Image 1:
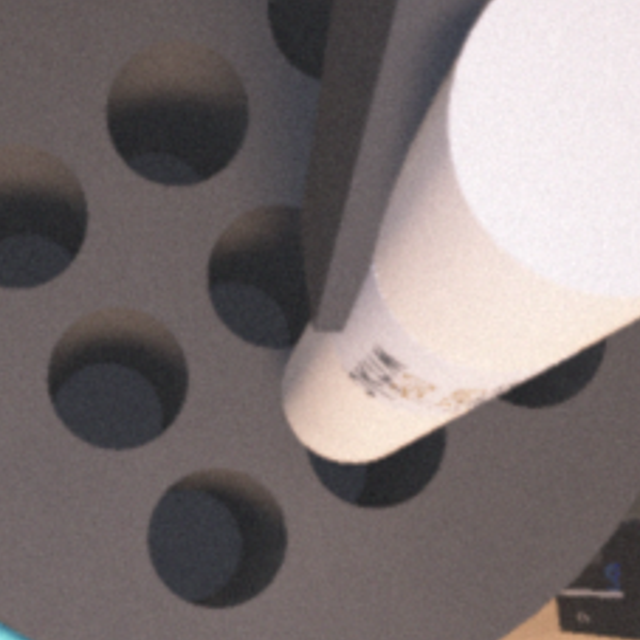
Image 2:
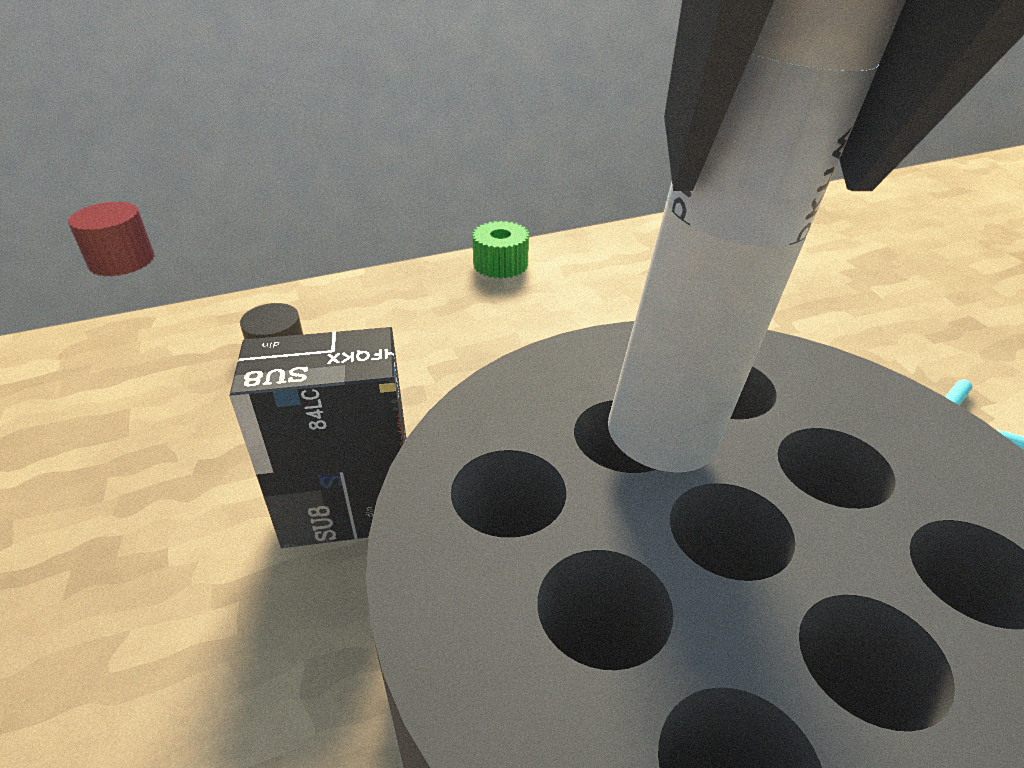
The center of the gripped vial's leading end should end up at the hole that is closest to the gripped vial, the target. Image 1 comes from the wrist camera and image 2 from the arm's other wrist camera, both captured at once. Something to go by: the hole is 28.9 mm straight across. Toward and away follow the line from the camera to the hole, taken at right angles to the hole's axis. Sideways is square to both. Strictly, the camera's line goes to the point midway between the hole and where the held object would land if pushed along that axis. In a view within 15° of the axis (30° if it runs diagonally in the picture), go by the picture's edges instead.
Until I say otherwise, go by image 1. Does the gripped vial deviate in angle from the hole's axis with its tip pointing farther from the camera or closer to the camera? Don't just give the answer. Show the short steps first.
Tip at (353, 390)
50 mm back along its center line: (413, 331)
If it were straight, that would be at (449, 329)
The difference has a component of 31.8 px closer to the camera
At about 6.83 px/mm, that's 31.8 / 6.83 = 4.7 mm
Its tail end leans asin(4.7 / 50) = 5° that way, so its tip points farther from the camera
Answer: farther

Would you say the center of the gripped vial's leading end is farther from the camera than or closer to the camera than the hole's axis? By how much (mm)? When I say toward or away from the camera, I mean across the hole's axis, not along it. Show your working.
Image 1: tip at (353, 390), hole at (376, 438)
Image 2: tip at (661, 434), hole at (626, 434)
Let g be the gap along the axis, d the offset away from image 1's camera, and s the offset downward in image 1
s ≈ -10.5 mm
In image 1 it looks -0.4 mm out along the axis: 0.31 g + 0.95 d + 0.07 s = -0.4
In image 2 it looks 1.3 mm out along the axis: 0.73 g - 0.45 d + 0.51 s = 1.3
Solving: g = 7.8 mm, d = -2.2 mm
Answer: closer, 2.2 mm

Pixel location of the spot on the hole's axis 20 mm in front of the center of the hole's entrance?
(409, 423)

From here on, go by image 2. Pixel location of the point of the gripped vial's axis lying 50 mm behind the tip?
(719, 263)

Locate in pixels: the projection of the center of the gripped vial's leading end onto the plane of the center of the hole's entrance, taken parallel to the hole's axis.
(657, 456)

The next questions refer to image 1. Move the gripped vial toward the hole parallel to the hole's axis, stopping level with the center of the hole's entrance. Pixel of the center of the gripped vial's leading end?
(343, 397)

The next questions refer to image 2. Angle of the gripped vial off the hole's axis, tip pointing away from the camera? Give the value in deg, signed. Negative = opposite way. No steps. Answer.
-2

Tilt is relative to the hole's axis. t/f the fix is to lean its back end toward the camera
true
